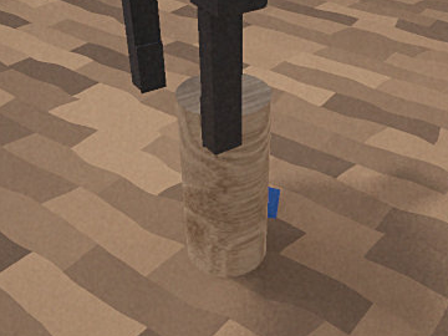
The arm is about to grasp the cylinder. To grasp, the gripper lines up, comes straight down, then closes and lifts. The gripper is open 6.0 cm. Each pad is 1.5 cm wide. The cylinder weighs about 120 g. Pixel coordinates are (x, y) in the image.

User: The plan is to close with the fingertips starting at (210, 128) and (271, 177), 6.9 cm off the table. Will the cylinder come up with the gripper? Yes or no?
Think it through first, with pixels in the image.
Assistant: Way in: clear.
The fingers overlap it by 3.9 cm from their tips.
Width at the pads: 4.8 cm
Once gripped, the pads press on it about 5° from head-on.
Weight: about 120 g
Center of mass: (225, 178), 0.9 cm horizontally from the middle of where it's gripped
The pads can hold that.
Answer: Yes
